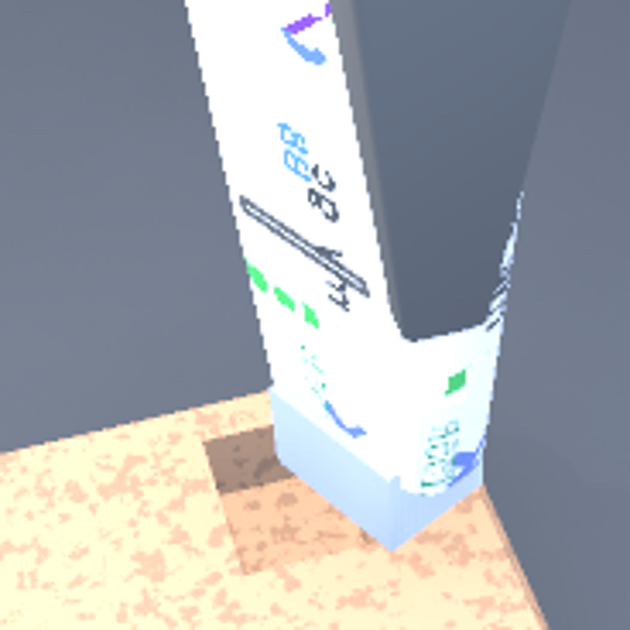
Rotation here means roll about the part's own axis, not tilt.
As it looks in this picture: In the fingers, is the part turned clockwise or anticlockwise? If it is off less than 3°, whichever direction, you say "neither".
anticlockwise

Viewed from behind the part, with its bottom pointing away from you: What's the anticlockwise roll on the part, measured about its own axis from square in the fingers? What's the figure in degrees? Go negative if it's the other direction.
26.7
